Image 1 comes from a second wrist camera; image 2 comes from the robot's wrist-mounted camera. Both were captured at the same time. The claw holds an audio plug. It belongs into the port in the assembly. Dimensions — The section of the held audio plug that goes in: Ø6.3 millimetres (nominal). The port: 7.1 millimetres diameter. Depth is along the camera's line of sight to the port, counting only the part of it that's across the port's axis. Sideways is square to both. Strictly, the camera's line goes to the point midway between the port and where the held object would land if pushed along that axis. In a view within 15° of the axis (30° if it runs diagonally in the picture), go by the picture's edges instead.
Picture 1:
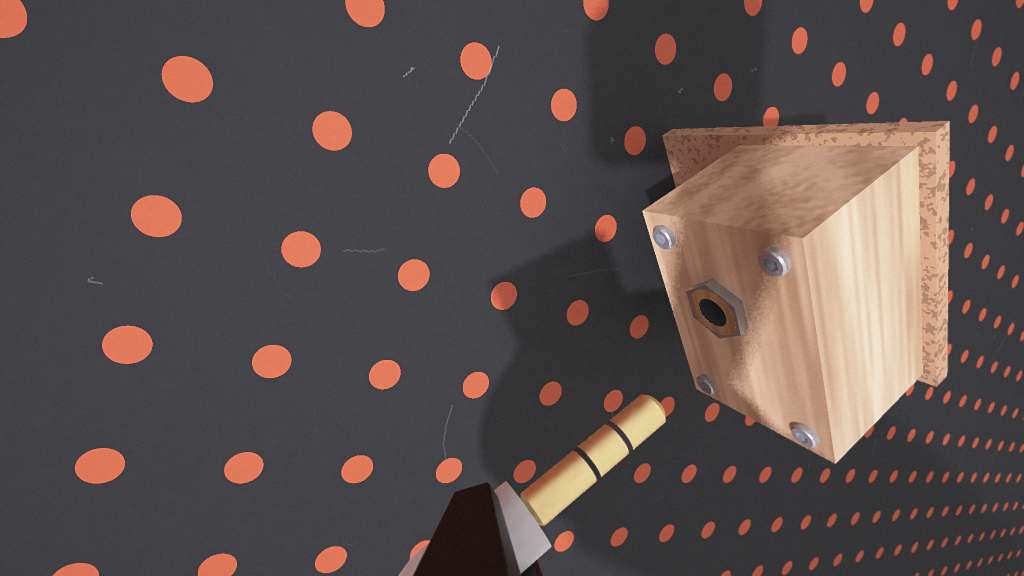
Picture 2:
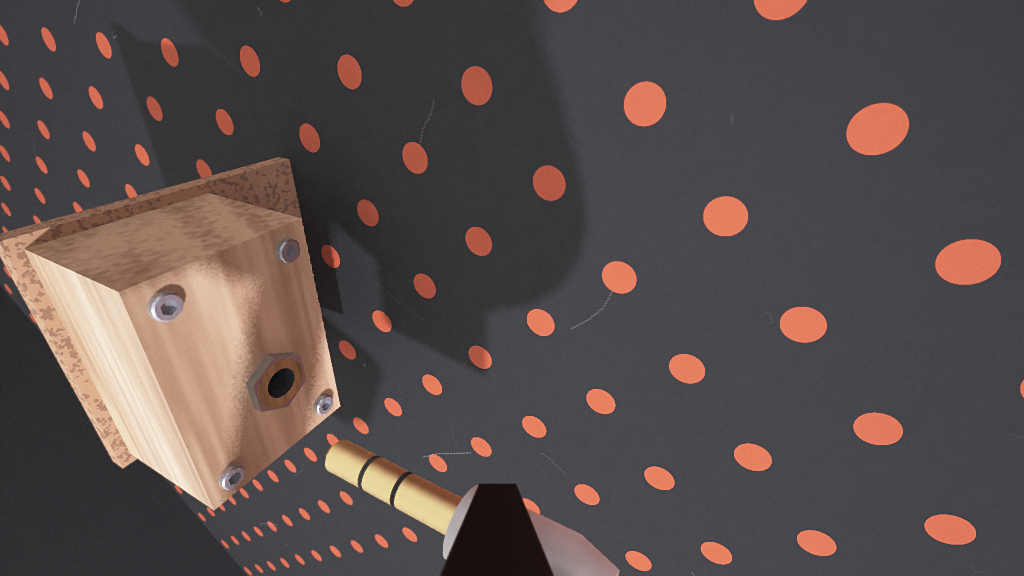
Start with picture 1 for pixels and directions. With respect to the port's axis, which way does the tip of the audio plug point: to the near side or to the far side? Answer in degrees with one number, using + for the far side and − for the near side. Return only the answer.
0

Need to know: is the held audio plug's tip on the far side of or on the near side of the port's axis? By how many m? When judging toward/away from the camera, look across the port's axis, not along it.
near side, 0.0061 m

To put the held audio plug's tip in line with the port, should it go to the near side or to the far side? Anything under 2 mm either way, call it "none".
far side
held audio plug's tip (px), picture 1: (656, 405)
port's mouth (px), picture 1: (712, 312)
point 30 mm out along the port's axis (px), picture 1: (608, 395)
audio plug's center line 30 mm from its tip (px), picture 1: (527, 513)
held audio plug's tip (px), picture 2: (334, 453)
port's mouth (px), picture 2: (281, 382)
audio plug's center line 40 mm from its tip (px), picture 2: (516, 549)
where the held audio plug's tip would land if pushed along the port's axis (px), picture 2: (245, 406)
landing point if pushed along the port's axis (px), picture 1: (750, 326)
